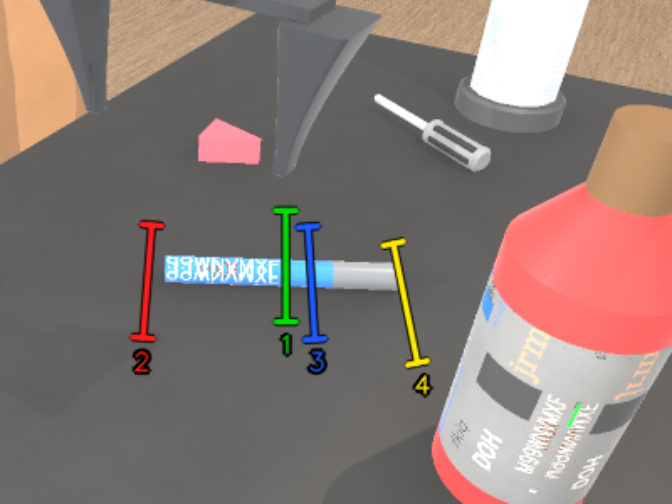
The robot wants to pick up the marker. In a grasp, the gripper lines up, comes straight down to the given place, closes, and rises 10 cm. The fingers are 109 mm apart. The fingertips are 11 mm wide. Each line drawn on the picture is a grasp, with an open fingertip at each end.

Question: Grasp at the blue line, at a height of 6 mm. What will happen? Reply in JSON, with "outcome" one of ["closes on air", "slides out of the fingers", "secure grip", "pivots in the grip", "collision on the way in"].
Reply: {"outcome": "secure grip"}
